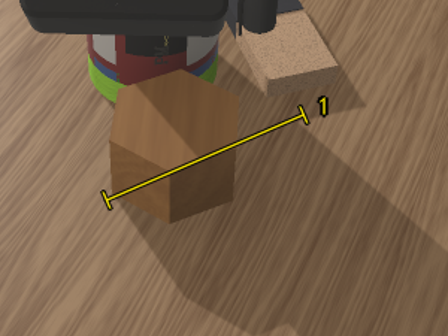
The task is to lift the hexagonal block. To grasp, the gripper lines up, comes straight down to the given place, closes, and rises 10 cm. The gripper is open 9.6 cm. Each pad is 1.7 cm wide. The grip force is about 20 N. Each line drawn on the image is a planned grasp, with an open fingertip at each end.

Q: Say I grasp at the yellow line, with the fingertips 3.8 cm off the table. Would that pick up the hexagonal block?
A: No
